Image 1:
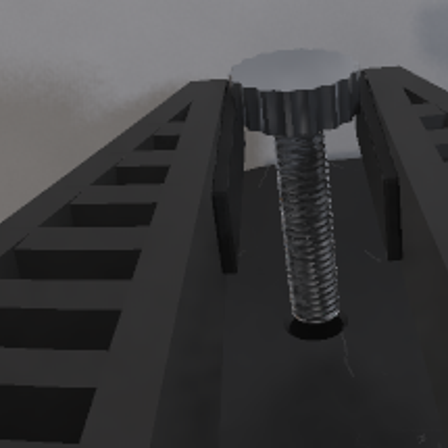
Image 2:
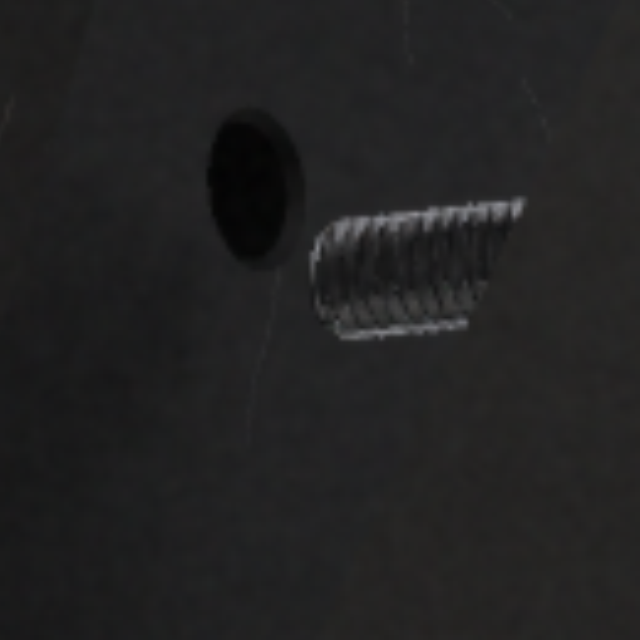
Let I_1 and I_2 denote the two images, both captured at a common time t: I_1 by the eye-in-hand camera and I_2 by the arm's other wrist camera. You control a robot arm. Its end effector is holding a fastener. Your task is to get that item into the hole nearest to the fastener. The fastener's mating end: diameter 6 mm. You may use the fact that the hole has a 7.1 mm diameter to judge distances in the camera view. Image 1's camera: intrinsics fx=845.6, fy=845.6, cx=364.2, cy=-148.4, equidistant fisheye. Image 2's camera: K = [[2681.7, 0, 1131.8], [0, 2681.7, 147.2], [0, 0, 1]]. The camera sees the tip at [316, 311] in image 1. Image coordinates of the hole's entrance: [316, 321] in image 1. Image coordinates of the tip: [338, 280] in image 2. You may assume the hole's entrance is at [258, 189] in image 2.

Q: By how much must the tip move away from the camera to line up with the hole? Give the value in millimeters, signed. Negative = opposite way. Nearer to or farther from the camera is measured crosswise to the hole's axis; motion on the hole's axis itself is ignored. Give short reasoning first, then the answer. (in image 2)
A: Image 2: tip at [338, 280], hole at [258, 189]
Image 1: tip at [316, 311], hole at [316, 321]
Let g be the gap along the axis, d the offset away from image 2's camera, and s the offset downward in image 2
s ≈ 5.0 mm
In image 2 it looks 3.2 mm out along the axis: 0.83 g + 0.56 d - 0.01 s = 3.2
In image 1 it looks 0.1 mm across the axis (right is positive): 0.85 d + 0.53 s = 0.1
Solving: g = 5.9 mm, d = -3.0 mm
Final answer: +3.0
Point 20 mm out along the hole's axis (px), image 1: [303, 193]
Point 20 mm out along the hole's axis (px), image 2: [610, 146]
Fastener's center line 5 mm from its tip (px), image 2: [427, 270]
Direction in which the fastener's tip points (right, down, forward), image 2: [-0.96, 0.11, 0.27]
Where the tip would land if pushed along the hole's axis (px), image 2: [235, 291]
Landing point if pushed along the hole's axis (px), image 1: [319, 347]
